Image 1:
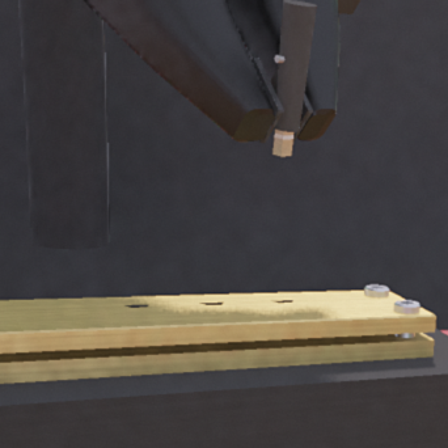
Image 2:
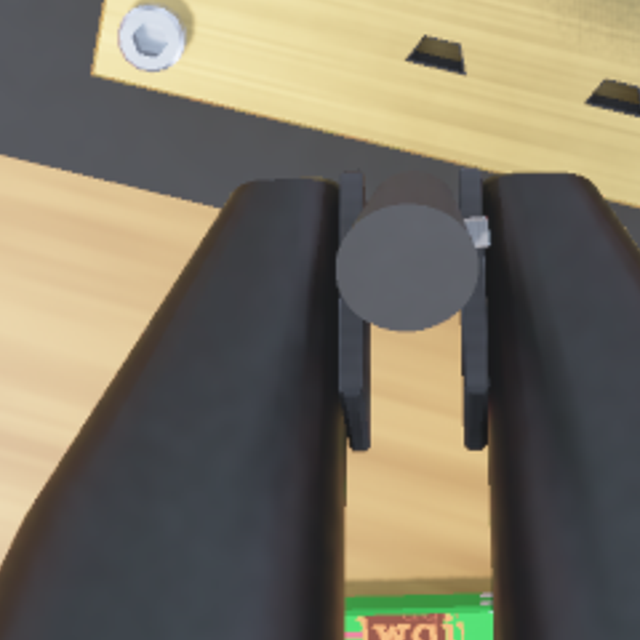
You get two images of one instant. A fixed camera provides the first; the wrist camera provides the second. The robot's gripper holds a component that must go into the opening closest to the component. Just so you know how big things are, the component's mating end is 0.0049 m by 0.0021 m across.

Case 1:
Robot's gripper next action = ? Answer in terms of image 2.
Tilt the component's rear end 12° toward the bottom of the picture, pivoting on its tip. Roll it 20° clockwise, as seen from its rear end. Shift the component 1 mm to the right and 3 mm toward the top of the picture. Then push it straight in.
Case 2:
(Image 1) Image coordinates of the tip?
(283, 154)
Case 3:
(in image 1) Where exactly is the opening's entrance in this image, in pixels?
(283, 301)
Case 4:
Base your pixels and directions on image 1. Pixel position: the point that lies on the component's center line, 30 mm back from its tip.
(297, 26)
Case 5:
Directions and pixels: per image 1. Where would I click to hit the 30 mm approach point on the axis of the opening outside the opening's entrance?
(287, 179)
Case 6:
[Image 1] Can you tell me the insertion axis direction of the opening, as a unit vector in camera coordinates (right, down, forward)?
[-0.07, 0.96, 0.26]
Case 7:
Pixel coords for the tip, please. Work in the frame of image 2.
(413, 201)
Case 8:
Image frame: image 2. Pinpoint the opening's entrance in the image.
(438, 53)
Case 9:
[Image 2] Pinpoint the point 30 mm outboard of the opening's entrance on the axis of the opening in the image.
(425, 140)
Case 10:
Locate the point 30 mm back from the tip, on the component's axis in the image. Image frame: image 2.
(408, 255)
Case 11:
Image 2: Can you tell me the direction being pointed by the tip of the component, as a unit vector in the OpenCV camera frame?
[0.08, -0.14, 0.99]
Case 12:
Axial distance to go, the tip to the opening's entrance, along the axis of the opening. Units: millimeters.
36 mm
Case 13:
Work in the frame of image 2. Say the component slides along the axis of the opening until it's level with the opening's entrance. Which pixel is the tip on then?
(431, 86)
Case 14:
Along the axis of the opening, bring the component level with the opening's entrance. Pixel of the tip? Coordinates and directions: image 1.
(279, 298)
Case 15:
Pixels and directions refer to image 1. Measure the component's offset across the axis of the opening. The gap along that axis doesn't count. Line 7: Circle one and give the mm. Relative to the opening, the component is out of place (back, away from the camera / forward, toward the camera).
Back, away from the camera, 3 mm
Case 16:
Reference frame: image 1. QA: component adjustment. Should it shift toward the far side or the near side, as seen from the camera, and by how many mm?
Near side, 3 mm
